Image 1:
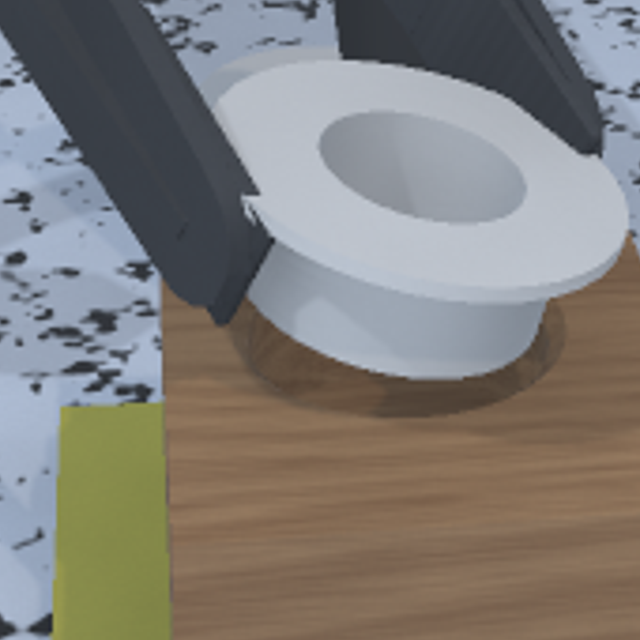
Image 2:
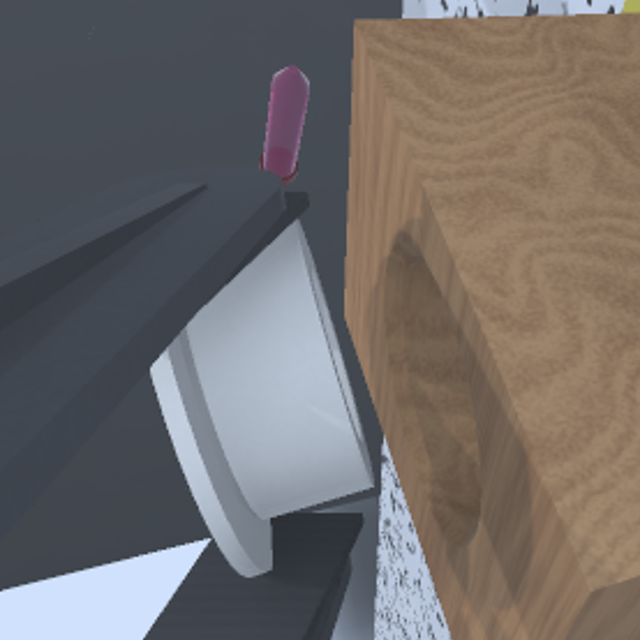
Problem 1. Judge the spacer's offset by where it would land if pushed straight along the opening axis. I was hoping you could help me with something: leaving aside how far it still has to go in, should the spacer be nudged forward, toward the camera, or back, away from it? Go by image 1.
back

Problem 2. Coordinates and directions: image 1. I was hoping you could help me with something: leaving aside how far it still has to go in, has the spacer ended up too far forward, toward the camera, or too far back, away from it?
forward

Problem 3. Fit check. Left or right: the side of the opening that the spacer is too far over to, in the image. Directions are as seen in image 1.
Left

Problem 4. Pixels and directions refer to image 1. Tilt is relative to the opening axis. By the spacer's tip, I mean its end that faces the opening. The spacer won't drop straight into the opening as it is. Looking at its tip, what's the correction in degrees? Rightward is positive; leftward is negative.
+12°

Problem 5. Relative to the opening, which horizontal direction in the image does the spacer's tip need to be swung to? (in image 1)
Right
